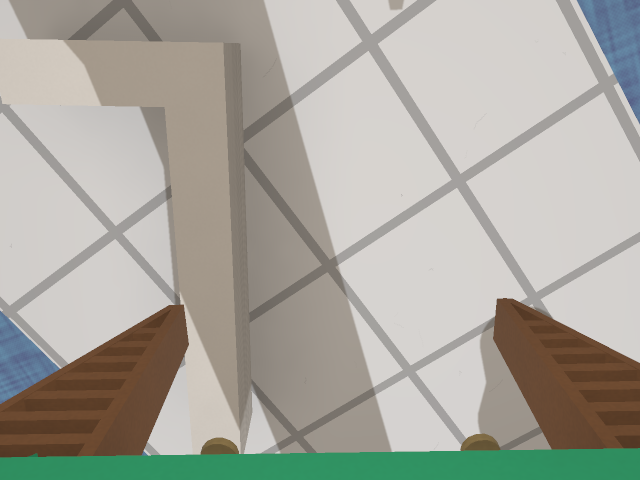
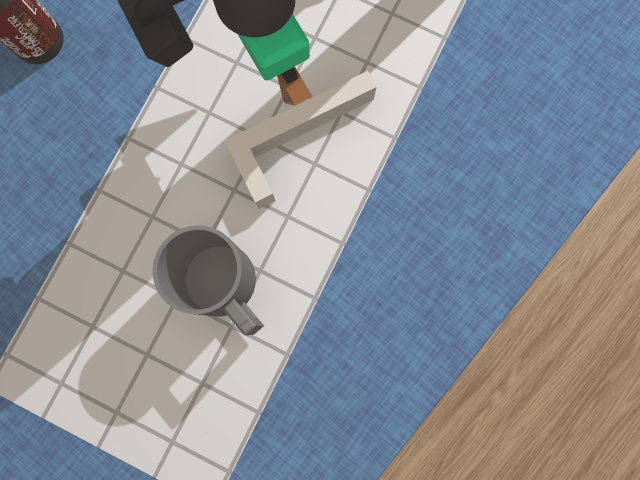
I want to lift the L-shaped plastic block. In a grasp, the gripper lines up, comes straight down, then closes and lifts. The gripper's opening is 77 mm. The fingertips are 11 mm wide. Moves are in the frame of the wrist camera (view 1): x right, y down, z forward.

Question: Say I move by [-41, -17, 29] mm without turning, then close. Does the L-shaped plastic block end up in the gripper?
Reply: No.
